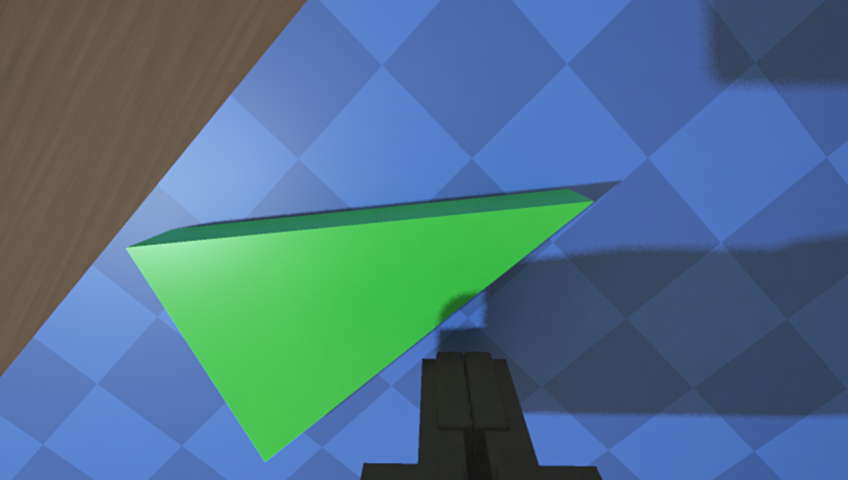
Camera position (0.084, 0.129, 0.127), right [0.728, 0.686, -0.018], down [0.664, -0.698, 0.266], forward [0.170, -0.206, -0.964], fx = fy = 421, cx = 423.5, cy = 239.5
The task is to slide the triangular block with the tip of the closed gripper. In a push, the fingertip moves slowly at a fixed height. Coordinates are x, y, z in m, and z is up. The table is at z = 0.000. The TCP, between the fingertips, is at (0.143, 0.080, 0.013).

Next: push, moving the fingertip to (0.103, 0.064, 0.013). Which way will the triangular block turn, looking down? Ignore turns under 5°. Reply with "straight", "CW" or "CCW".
CW
